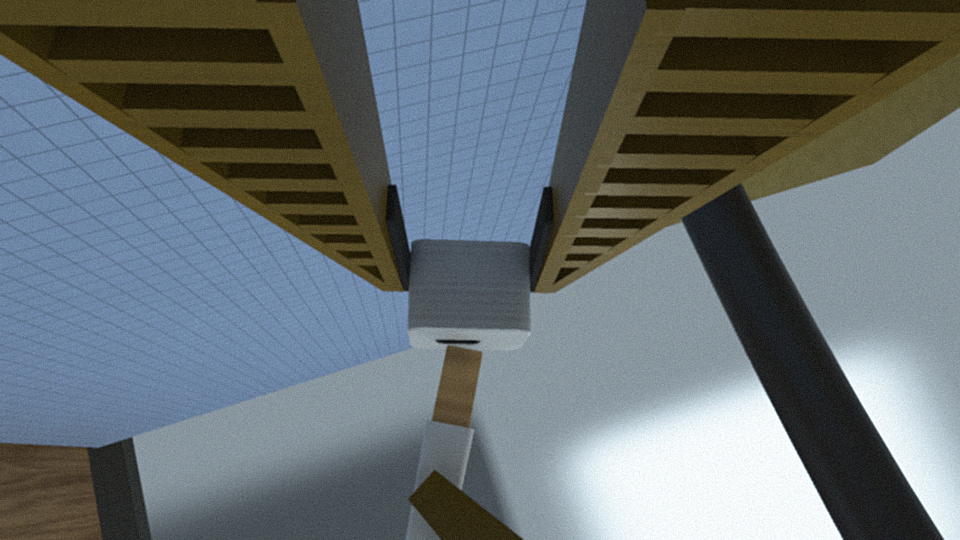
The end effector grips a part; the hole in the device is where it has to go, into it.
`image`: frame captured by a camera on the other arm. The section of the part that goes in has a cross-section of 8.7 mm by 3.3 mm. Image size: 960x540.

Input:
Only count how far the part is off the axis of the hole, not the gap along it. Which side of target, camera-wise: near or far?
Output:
Far.
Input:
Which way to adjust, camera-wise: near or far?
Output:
Near.
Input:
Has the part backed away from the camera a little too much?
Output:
Yes
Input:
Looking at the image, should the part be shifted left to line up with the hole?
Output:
Yes
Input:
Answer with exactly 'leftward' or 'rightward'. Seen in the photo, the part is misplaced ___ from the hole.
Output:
rightward
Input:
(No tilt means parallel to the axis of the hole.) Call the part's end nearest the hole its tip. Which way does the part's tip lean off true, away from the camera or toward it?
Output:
Away
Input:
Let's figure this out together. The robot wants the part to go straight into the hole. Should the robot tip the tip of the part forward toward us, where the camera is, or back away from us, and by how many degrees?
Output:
Forward toward us, 6 degrees.
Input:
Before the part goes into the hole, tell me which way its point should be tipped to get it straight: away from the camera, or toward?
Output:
Toward
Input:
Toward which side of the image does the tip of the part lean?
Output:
Right
